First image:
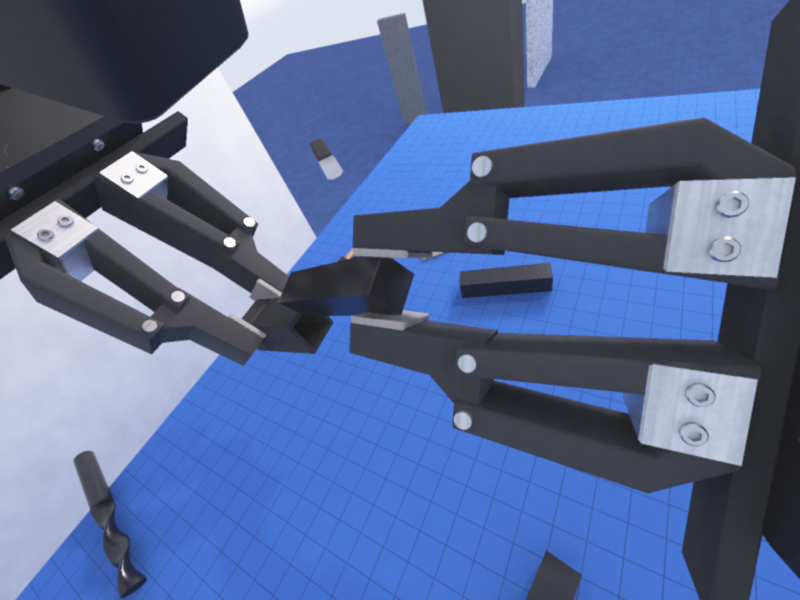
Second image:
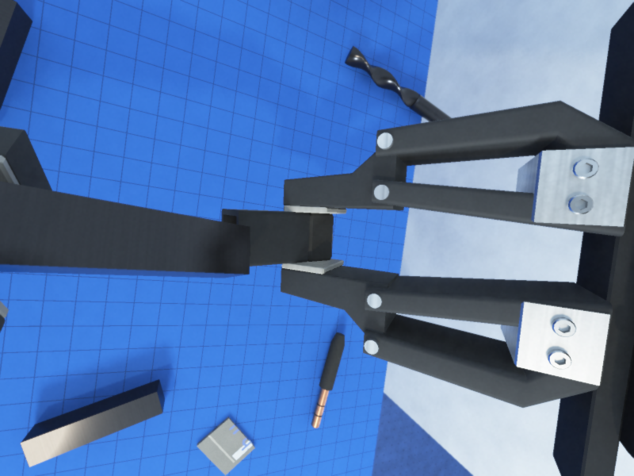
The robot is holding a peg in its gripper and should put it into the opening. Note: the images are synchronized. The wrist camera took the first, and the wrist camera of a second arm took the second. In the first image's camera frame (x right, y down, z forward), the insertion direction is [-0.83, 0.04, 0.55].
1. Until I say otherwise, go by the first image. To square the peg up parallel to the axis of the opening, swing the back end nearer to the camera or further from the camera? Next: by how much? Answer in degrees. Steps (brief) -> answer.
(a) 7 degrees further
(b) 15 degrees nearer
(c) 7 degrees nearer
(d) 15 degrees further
Tip at x=298, y=294
50 mm back along its center line: x=371, y=286
If it were straight, that would be at x=398, y=287
The difference has a component of 23.0 px nearer to the camera
At about 1.81 px/mm, that's 23.0 / 1.81 = 12.7 mm
Its back end leans asin(12.7 / 50) = 15° that way, so its tip points further from the camera
Answer: d

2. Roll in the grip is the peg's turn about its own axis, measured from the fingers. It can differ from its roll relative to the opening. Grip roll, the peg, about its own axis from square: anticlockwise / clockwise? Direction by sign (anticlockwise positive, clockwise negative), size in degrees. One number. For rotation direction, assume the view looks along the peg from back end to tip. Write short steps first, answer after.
Across its tip, its midline runs from x=292, y=309 to x=304, y=279
Square in the fingers, that would run from x=299, y=311 to x=297, y=278
So it's rolled about 28° clockwise
Answer: -28

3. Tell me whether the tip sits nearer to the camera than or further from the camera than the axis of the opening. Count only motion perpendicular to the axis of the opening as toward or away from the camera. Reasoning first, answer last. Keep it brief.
The first image: tip at x=298, y=294, opening at x=312, y=325
The second image: tip at x=237, y=253, opening at x=229, y=236
Let g be the gap along the axis, d the offset away from the first image's camera, and s the offset downward in the first image
s ≈ -13.2 mm
In the first image it looks -5.8 mm out along the axis: 0.68 g + 0.73 d + 0.04 s = -5.8
In the second image it looks -2.3 mm out along the axis: 0.95 g + 0.24 d + 0.17 s = -2.3
Solving: g = 2.3 mm, d = -9.4 mm
Answer: Nearer

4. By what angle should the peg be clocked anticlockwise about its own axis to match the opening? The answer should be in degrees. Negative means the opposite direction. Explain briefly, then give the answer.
Across its tip, its midline runs from x=292, y=309 to x=304, y=279
Matched to the opening, that would run from x=288, y=307 to x=308, y=282
So it's rolled about 16° anticlockwise
Answer: -16

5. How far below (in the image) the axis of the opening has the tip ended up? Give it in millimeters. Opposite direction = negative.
-13.2

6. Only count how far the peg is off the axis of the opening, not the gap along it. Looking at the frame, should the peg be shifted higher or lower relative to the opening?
Lower
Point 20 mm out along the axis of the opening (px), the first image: x=346, y=325
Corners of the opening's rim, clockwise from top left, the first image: x=310, y=301, x=329, y=322, x=313, y=348, x=293, y=327
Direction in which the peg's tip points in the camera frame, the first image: [-0.66, 0.04, 0.75]
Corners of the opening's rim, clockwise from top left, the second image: x=223, y=214, x=236, y=216, x=235, y=261, x=222, y=254
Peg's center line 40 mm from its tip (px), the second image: x=61, y=235
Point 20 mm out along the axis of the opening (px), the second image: x=164, y=237
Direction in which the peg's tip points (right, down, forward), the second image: [0.68, 0.13, 0.72]
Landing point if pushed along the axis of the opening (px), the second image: x=244, y=253
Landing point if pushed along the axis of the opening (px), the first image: x=294, y=294
